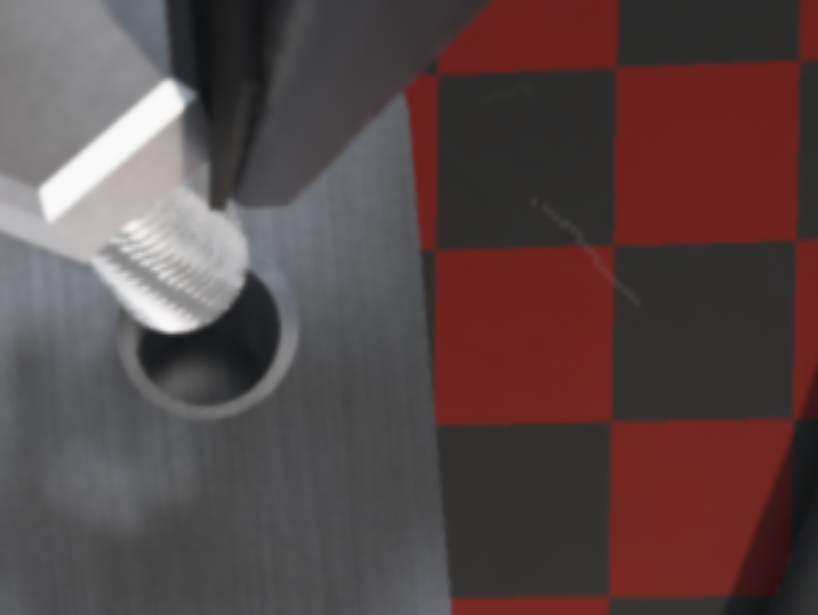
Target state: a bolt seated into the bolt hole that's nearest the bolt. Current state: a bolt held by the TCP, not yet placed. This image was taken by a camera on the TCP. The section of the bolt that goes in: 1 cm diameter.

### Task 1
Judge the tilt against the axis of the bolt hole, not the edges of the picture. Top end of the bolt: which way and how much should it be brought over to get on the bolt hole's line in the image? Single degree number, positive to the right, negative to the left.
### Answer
11°
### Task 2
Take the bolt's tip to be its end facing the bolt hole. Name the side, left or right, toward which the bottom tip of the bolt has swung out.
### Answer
right
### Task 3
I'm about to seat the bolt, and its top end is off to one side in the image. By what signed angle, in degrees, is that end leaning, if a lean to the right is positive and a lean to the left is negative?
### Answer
-11°
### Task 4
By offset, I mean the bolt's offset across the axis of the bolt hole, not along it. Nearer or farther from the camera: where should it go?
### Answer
nearer
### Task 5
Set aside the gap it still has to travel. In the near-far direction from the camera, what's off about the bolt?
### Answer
It's too far from the camera.
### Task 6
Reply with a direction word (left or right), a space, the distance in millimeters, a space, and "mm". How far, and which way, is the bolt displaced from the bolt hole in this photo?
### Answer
left 1.9 mm
